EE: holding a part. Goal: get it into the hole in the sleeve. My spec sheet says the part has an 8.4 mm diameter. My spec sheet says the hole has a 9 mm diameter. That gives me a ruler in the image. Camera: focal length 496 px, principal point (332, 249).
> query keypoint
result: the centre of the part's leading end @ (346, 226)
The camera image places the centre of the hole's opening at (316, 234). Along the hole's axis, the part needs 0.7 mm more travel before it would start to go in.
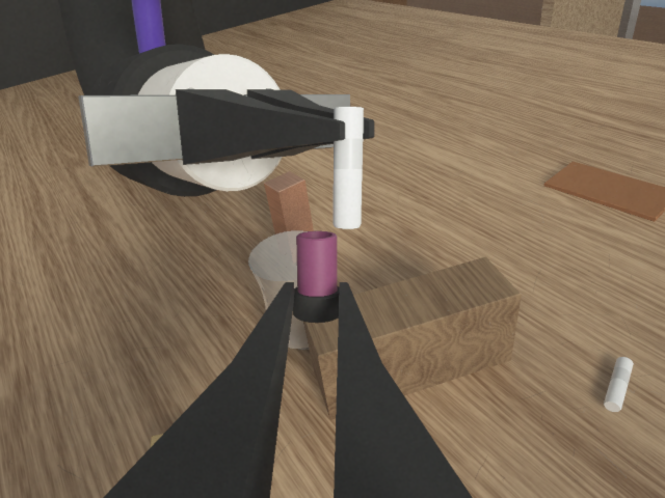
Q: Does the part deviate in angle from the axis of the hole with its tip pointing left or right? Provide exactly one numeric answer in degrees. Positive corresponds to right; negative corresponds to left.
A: -1
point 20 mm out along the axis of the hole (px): (315, 163)
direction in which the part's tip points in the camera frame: [-0.01, 0.98, 0.19]
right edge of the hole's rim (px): (332, 234)
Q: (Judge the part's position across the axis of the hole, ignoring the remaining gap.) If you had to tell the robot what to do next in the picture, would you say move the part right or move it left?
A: I'd say move it left.
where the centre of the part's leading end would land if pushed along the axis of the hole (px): (346, 229)
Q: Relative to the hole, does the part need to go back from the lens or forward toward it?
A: Forward toward the lens, 8.0 mm.
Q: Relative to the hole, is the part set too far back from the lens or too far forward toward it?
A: Too far back from the lens, 8.0 mm.
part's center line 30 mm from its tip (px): (348, 123)
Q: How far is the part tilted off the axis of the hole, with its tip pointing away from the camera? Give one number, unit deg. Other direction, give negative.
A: -3
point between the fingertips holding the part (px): (357, 130)
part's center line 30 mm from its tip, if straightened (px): (346, 123)
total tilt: 3 degrees
